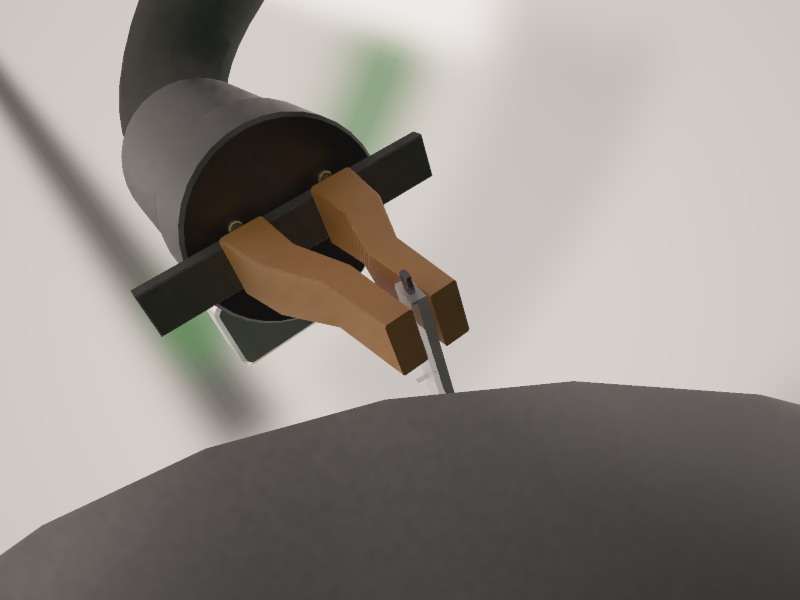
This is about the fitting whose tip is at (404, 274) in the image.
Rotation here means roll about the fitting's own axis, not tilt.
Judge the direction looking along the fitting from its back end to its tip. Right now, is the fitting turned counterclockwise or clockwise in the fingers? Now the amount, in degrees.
counterclockwise, 10 degrees

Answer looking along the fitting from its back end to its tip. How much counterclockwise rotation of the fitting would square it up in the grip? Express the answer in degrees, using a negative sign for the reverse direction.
-10

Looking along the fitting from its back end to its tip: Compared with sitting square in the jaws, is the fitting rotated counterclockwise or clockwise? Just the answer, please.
counterclockwise

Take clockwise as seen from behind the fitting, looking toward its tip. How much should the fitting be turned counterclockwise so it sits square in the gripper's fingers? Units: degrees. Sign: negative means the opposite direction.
-10
